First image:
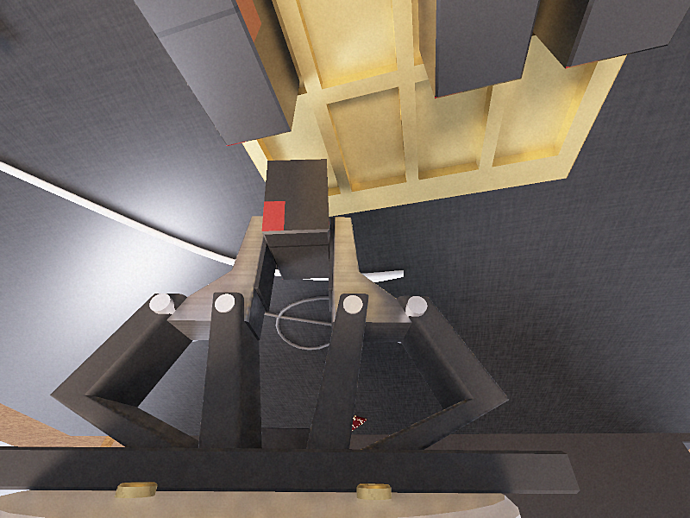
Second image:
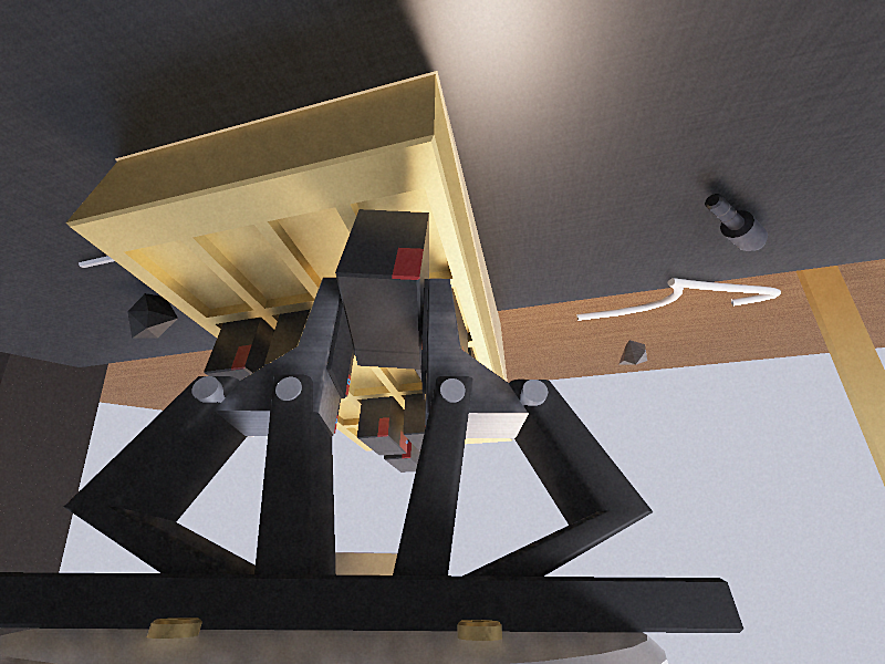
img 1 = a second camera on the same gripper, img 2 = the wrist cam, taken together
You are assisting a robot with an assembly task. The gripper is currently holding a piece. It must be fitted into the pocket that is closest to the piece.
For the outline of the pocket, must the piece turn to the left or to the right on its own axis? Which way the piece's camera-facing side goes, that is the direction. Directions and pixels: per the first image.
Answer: left
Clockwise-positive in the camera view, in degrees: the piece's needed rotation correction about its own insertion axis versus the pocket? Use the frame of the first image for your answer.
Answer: -14°
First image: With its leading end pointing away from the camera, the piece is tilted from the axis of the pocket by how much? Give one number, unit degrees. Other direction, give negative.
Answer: -7
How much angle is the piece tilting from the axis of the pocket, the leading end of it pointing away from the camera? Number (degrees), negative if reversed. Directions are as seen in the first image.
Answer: -7
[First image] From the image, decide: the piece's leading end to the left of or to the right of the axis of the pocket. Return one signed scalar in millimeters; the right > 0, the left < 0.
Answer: 2
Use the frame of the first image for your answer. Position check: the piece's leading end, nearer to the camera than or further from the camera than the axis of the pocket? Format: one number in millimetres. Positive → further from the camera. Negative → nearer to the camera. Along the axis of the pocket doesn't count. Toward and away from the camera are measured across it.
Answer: 4
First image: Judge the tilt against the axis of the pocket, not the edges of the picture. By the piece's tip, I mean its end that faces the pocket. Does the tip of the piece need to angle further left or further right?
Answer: Further right
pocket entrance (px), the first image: [299, 162]
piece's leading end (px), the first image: [302, 192]
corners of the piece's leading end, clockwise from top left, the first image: [270, 160], [324, 158], [327, 217], [286, 218]
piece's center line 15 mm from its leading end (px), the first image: [302, 230]
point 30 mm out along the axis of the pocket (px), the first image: [291, 229]
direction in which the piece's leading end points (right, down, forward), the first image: [-0.05, -0.89, 0.45]
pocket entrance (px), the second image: [406, 245]
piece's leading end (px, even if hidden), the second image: [398, 261]
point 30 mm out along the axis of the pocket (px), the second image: [400, 327]
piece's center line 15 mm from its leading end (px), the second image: [390, 298]
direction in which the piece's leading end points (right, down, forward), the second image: [0.06, -0.74, 0.67]
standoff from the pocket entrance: 11 mm
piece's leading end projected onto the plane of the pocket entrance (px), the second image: [400, 234]
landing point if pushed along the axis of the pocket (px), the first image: [305, 171]
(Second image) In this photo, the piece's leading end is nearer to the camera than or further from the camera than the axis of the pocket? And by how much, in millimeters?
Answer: 4 mm nearer
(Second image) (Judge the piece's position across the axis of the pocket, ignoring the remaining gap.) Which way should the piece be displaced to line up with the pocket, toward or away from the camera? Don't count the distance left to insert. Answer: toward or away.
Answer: away
